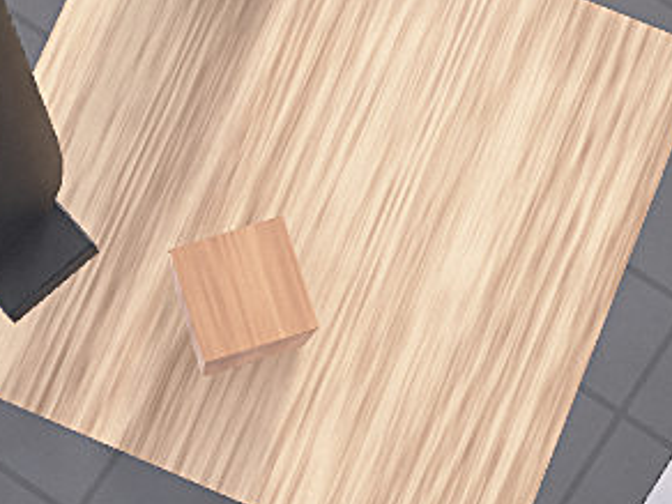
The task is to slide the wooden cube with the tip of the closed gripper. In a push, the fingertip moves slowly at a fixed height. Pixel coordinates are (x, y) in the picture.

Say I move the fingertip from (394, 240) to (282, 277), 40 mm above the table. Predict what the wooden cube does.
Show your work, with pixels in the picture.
In the picture, it goes mostly left.
The center of mass is at (240, 301). Projected to the push's height, it's at (243, 291).
The push's line passes through the center of mass.
Pushing left, through the center of mass, slides it with almost no turn.
Answer: It slides along with almost no turn.
